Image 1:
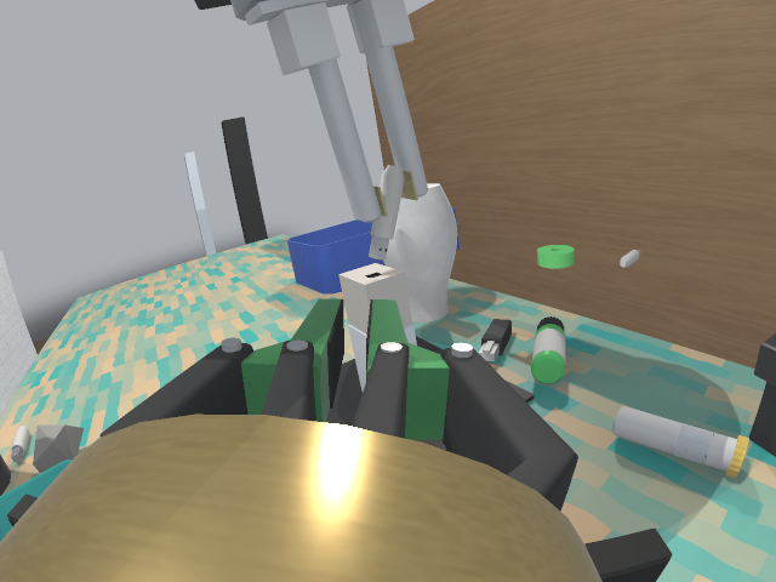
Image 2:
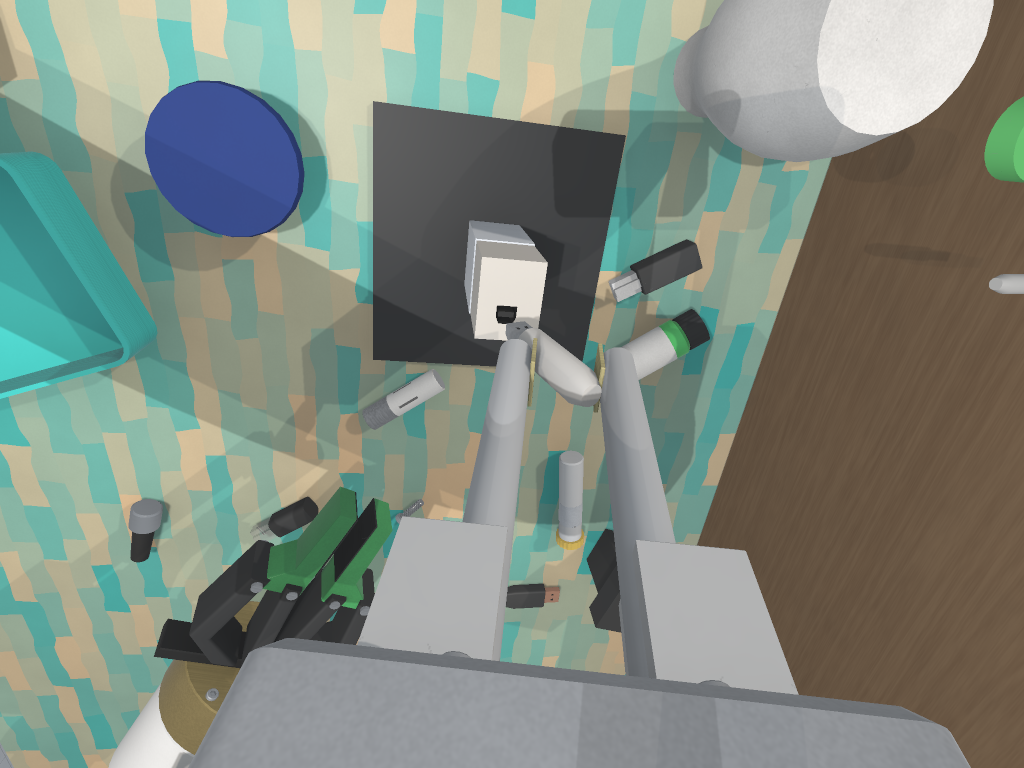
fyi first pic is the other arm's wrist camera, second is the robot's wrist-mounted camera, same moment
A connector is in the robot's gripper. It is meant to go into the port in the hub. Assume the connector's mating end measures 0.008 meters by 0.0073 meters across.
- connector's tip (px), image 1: (377, 258)
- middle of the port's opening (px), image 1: (373, 275)
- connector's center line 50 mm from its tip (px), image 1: (394, 169)
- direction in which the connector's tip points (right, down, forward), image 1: [-0.18, 0.97, 0.18]
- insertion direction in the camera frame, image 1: [0.15, 0.93, 0.32]
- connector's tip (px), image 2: (514, 330)
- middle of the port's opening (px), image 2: (506, 315)
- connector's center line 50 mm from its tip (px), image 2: (588, 392)
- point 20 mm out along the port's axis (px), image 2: (512, 332)
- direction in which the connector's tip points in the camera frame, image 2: [-0.47, -0.47, 0.75]
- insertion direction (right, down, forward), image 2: [-0.13, -0.44, 0.89]
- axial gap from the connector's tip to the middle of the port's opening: 9.5 mm
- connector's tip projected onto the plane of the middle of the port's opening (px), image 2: (511, 322)
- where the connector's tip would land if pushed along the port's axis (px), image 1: (380, 274)
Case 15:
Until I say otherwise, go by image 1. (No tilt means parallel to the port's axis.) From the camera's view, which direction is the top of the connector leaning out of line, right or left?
Right
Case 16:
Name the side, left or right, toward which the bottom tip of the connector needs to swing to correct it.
right
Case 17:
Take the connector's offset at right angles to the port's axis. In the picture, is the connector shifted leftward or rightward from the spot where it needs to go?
It's shifted rightward.
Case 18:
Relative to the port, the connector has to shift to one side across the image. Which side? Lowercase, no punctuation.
left
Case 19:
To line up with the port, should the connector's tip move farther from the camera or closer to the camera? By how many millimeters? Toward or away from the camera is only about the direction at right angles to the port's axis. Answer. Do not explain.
farther, 1.5 mm
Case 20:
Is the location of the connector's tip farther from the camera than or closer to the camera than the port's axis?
closer
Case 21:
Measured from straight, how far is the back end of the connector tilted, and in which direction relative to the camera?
7.5°, away from the camera
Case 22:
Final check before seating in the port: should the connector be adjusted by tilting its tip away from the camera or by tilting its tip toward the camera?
It should be adjusted by tilting its tip 7.5° away from the camera.
